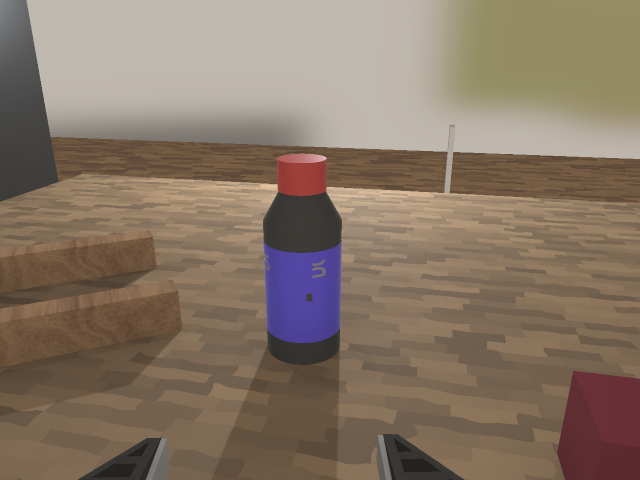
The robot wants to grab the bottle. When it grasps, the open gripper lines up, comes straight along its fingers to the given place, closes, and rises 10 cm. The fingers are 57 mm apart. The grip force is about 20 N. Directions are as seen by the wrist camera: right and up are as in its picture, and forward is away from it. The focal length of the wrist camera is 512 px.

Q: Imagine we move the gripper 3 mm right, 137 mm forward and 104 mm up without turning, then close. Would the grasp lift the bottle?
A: No
